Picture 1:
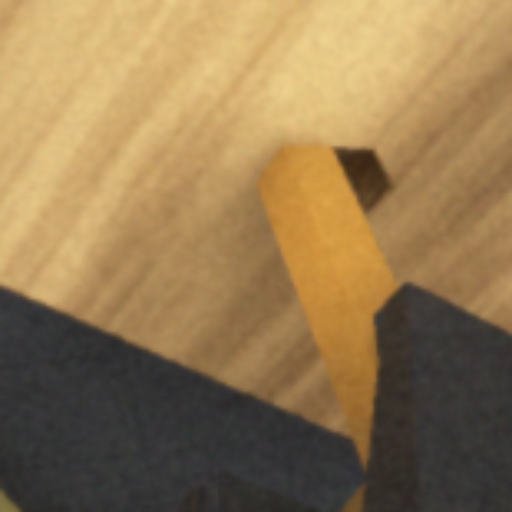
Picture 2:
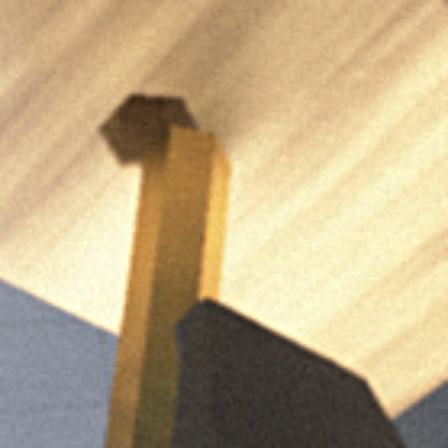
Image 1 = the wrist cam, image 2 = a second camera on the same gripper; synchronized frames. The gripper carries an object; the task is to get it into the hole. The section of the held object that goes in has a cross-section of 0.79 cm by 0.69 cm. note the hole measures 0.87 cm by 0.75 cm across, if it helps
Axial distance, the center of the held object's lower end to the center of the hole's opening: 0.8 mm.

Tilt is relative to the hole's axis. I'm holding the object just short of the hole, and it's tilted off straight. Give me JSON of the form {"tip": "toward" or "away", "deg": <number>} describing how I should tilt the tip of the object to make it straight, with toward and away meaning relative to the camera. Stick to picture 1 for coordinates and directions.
{"tip": "toward", "deg": 6.1}
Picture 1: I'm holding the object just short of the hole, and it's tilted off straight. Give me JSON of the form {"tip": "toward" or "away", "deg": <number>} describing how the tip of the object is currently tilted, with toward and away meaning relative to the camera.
{"tip": "away", "deg": 6.1}
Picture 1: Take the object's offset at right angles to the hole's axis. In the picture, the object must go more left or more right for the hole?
More right
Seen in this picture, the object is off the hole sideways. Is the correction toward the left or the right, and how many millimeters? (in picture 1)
Toward the right, 3.2 mm
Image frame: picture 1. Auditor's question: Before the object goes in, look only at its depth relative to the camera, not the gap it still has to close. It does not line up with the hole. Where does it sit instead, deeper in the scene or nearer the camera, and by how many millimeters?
Nearer the camera, 2.1 mm
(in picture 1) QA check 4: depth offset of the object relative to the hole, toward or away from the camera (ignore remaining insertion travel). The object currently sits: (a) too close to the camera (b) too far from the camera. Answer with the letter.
a
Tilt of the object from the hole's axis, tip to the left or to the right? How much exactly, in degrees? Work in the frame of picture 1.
8.6 degrees left
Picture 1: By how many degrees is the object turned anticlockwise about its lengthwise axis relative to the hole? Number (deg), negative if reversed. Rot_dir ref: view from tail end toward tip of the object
0.0
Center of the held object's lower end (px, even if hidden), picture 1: [301, 179]
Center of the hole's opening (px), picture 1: [341, 187]
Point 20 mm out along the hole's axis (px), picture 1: [367, 354]
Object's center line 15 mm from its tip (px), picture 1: [344, 280]
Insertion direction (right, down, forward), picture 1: [-0.11, -0.76, 0.64]
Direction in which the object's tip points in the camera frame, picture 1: [-0.25, -0.66, 0.71]
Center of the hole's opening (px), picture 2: [150, 132]
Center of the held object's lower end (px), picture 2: [188, 153]
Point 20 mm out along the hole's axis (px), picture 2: [160, 300]
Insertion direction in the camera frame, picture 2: [-0.04, -0.82, 0.58]
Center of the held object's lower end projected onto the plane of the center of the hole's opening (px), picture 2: [188, 147]
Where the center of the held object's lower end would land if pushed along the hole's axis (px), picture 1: [300, 173]
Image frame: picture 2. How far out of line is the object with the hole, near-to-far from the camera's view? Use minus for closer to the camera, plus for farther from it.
+1.9 mm
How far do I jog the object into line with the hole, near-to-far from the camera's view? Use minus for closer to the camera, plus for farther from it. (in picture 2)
-1.9 mm
